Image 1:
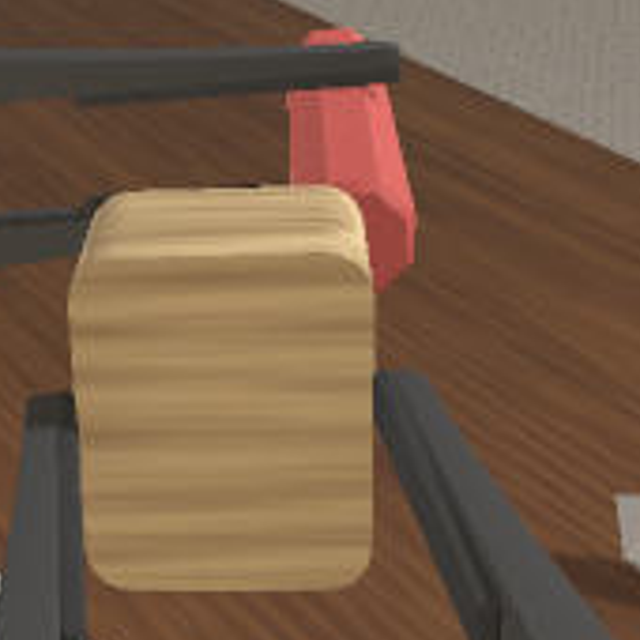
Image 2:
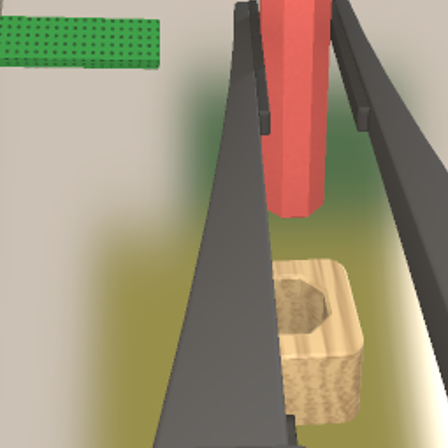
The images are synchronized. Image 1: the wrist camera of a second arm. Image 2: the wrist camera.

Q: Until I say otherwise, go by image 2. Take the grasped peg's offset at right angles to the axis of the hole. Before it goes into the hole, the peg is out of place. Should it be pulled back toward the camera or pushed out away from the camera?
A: Pulled back
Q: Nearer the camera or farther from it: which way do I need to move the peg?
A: Nearer the camera.
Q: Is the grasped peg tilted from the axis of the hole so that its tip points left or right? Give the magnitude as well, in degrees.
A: 0°
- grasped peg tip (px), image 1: (353, 242)
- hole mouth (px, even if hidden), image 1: (231, 316)
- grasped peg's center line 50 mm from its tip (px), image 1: (338, 118)
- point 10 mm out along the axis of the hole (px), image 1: (233, 281)
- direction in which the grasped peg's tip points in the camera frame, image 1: [-0.13, 0.43, -0.89]
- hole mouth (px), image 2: (290, 303)
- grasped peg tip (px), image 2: (291, 200)
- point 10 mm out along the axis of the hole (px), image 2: (290, 266)
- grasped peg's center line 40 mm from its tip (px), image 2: (293, 36)
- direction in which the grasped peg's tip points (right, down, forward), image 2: [0.03, 0.90, 0.43]
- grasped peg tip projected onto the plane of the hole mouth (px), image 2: (290, 259)
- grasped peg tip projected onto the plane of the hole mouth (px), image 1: (360, 297)
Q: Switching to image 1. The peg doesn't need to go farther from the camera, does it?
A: Yes, it does.
